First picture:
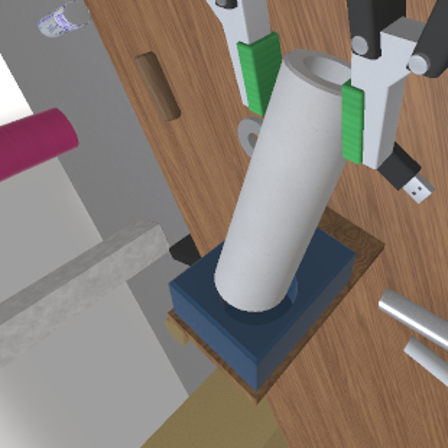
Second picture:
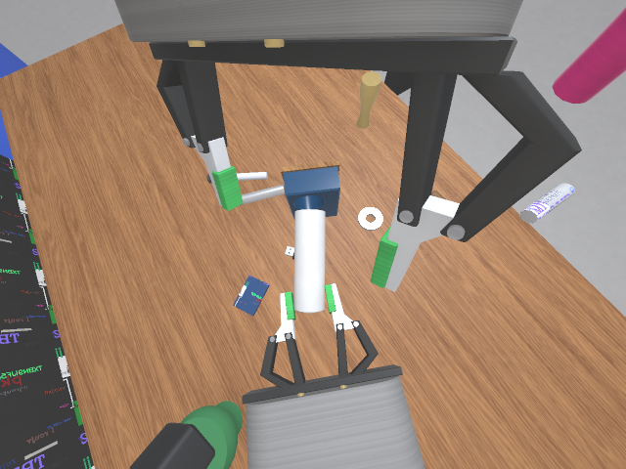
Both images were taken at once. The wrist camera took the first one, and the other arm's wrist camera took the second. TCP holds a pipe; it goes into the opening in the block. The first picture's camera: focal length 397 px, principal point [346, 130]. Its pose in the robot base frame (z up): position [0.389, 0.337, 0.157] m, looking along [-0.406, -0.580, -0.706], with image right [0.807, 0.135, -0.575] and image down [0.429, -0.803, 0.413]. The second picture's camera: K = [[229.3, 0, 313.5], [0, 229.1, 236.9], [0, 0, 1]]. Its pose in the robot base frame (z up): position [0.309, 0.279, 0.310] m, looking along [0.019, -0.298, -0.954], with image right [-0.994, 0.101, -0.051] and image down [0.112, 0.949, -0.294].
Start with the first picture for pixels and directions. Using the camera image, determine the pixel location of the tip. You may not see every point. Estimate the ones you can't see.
[252, 278]
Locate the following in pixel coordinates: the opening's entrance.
[259, 287]
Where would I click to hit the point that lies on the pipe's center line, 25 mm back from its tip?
[268, 237]
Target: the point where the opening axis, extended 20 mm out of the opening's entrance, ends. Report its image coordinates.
[260, 261]
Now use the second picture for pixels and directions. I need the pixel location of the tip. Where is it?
[310, 212]
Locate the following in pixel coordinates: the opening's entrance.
[309, 203]
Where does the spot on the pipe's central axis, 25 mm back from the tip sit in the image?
[309, 235]
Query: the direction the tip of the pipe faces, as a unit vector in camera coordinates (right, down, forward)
[0.01, -1.00, 0.07]
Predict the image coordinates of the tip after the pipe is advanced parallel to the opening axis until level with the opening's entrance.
[308, 201]
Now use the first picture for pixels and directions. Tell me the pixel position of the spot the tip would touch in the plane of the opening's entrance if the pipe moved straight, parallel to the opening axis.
[252, 294]
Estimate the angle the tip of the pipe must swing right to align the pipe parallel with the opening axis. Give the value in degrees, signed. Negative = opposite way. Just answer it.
14
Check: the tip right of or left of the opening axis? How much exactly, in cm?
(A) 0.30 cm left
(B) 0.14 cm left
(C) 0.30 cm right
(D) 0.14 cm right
A
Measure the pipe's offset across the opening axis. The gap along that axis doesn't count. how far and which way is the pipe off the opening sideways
3.0 mm left
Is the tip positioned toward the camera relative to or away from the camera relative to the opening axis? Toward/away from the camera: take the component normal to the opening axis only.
Toward
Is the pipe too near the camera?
Yes
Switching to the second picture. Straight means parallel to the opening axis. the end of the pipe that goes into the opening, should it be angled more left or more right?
left
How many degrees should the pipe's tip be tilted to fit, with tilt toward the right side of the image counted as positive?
-6°
